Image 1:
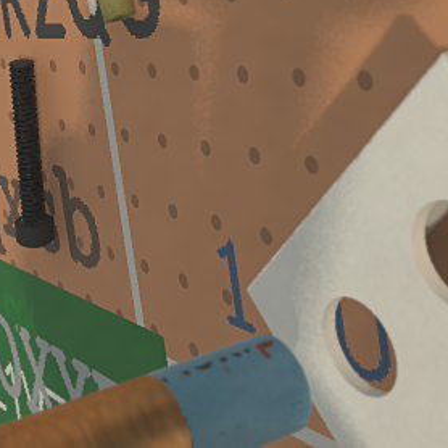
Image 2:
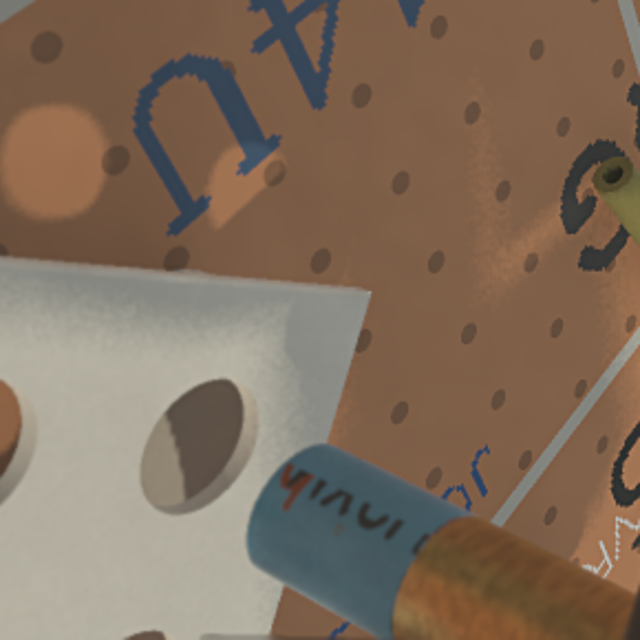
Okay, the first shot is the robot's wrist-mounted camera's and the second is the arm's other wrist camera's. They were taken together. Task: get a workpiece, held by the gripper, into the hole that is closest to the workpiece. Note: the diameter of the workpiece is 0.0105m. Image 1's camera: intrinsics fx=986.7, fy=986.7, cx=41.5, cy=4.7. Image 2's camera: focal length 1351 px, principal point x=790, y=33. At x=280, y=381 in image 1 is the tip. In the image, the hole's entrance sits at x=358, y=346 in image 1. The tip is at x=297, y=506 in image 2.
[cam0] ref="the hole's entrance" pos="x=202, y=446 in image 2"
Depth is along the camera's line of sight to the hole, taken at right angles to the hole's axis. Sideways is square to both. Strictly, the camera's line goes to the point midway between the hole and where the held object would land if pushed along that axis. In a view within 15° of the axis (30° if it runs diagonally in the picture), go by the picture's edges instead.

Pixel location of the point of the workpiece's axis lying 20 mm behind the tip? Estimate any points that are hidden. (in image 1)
x=127, y=440
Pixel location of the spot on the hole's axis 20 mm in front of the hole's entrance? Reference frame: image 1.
x=220, y=404
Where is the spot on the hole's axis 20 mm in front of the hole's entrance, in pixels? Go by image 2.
x=371, y=528
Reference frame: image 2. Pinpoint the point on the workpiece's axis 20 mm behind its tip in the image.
x=487, y=607
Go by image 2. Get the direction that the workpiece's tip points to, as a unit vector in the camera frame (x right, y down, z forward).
[-0.86, -0.21, 0.46]
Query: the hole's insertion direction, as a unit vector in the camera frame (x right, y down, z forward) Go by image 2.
[-0.86, -0.17, 0.47]
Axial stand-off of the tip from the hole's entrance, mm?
12 mm
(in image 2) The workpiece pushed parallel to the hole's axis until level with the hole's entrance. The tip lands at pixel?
x=195, y=456
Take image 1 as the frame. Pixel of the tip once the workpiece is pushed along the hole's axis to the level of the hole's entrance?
x=363, y=346
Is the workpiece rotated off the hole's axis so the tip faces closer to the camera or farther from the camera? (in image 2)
closer
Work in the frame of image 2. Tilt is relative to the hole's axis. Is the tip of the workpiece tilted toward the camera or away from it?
toward
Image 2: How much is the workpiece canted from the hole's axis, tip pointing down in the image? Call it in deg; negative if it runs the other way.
-1
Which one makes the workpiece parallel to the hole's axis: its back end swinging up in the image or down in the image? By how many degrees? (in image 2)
up, 1 degree
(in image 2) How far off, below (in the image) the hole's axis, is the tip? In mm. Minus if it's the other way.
1
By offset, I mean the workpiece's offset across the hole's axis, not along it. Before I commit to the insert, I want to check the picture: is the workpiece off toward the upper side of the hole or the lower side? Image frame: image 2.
It's off toward the lower side in the picture.
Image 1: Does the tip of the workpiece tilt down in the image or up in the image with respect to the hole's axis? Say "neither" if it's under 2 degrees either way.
neither
